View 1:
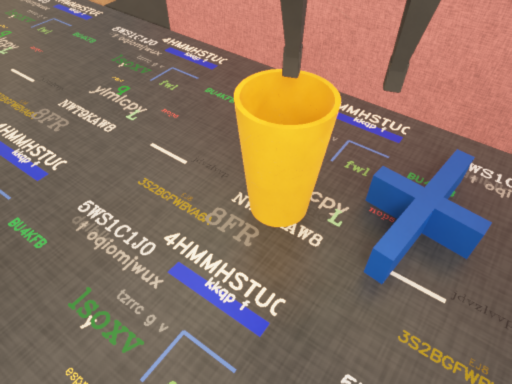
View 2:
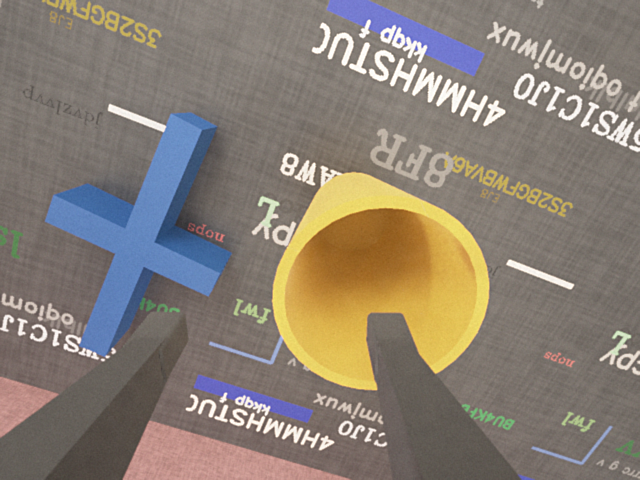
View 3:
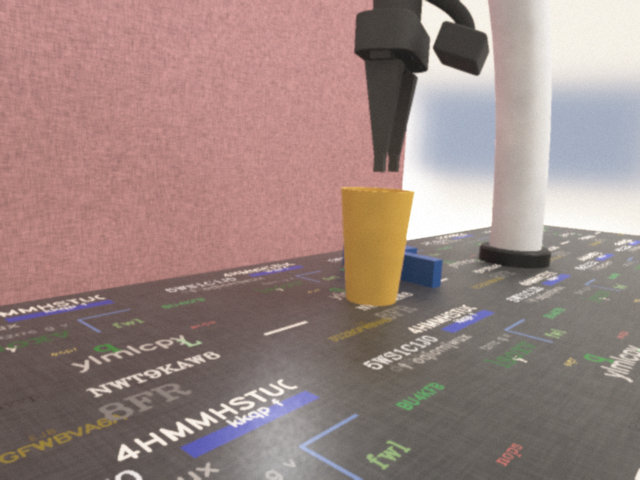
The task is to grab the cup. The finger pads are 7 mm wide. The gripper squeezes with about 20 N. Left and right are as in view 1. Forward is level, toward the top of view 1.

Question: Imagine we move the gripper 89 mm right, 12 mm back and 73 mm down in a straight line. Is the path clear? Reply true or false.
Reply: false
